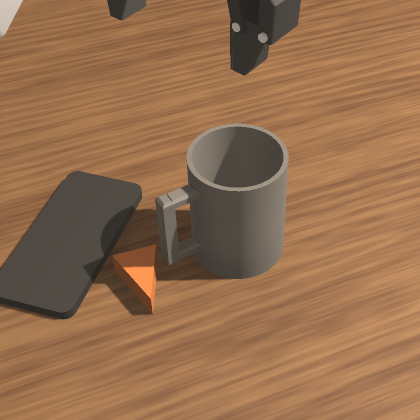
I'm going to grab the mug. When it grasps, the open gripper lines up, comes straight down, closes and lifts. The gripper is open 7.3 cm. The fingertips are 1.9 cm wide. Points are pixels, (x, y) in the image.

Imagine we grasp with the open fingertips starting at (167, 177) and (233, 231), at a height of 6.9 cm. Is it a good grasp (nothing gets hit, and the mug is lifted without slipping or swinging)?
Yes.
